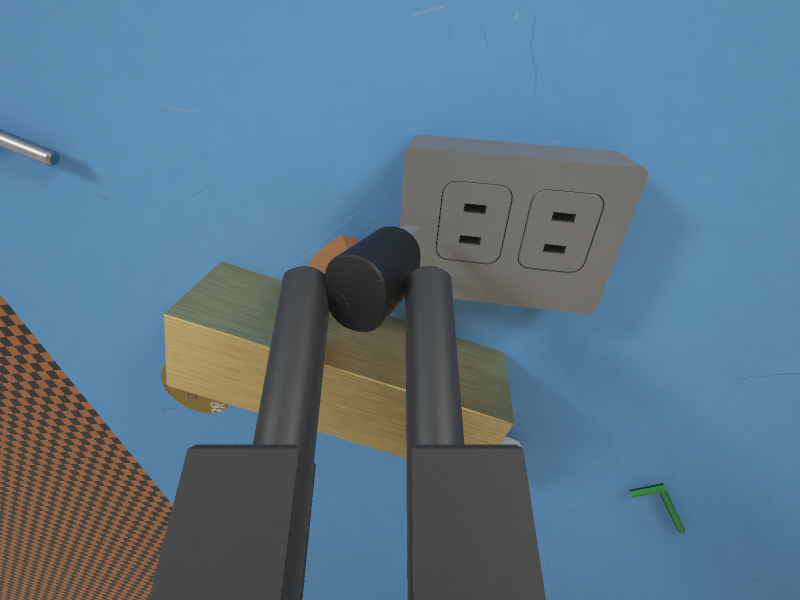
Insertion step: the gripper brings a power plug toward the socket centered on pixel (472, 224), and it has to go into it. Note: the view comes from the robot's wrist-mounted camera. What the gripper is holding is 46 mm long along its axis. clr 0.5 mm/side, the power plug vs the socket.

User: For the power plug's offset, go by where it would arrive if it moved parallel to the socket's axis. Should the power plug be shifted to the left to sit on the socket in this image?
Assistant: No

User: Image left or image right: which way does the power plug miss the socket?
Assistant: Image left

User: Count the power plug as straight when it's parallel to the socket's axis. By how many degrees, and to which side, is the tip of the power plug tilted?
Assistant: 14° to the right

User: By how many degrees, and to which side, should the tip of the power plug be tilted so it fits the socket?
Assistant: 14° to the left

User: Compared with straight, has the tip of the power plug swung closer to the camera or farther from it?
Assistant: farther

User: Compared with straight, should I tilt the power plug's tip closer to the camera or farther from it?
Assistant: Closer to the camera.

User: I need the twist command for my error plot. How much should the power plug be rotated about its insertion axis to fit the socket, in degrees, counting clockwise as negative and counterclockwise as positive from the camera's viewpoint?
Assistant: -3°

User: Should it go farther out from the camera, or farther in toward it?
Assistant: Farther in toward the camera, 4.7 mm.

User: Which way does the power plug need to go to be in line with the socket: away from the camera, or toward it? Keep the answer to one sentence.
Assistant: It needs to go toward the camera.

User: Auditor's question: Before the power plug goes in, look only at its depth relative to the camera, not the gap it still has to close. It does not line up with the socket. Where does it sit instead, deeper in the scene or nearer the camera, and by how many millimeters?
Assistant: Deeper in the scene, 4.7 mm
